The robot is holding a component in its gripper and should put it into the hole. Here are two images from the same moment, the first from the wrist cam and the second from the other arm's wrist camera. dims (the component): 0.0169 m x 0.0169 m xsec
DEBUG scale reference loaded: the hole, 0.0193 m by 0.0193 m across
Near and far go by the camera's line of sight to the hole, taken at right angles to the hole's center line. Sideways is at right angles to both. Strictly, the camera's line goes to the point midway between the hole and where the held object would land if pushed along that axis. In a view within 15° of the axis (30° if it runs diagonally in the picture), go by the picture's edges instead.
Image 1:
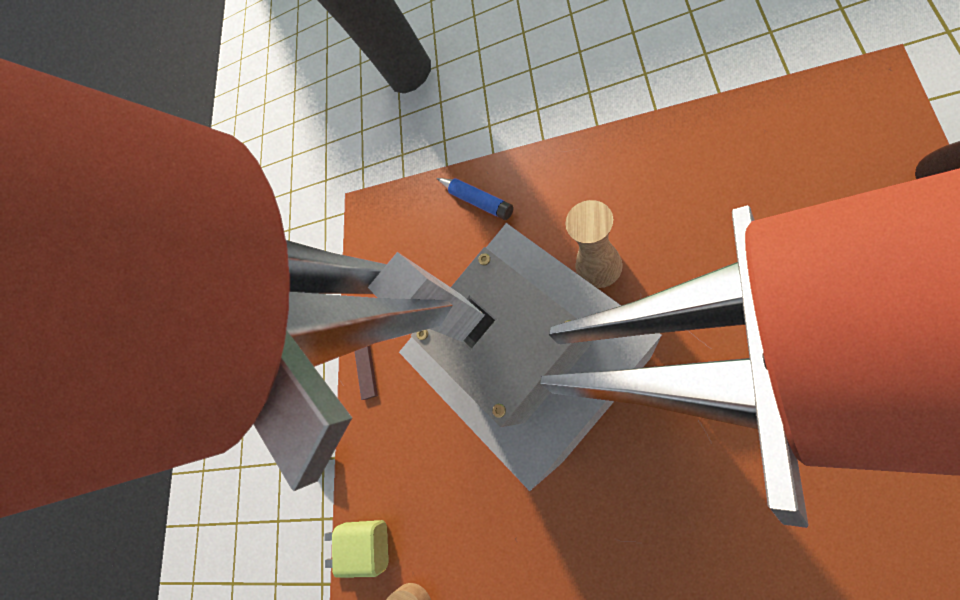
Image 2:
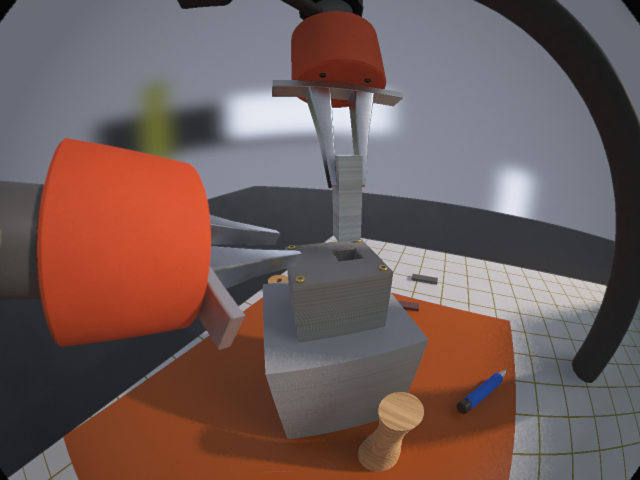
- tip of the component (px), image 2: (346, 237)
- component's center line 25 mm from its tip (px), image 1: (440, 306)
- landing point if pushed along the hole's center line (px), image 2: (346, 254)
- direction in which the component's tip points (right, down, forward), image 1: [0.32, 0.25, 0.91]
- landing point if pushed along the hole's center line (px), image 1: (472, 323)
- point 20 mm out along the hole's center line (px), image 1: (455, 315)
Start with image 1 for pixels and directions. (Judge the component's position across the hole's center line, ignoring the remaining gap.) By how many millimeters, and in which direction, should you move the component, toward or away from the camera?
1.1 mm away from the camera
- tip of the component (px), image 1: (461, 317)
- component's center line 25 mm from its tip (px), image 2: (346, 205)
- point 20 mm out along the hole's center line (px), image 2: (347, 230)
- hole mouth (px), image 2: (347, 254)
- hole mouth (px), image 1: (470, 322)
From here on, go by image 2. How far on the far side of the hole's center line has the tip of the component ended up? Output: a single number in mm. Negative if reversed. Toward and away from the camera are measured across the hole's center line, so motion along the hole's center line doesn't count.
-0.8
